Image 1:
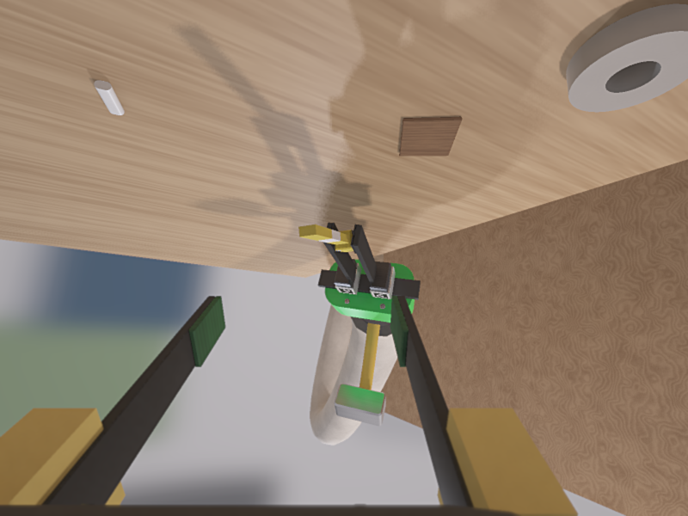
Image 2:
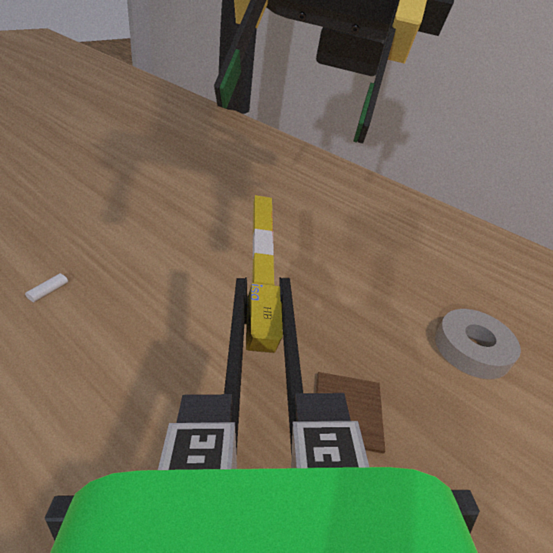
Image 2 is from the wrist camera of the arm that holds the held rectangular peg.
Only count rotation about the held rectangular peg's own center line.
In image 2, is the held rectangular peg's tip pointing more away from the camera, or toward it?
Away

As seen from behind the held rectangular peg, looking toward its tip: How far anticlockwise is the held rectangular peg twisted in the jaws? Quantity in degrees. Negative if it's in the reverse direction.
-12

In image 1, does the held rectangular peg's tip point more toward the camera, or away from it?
Toward
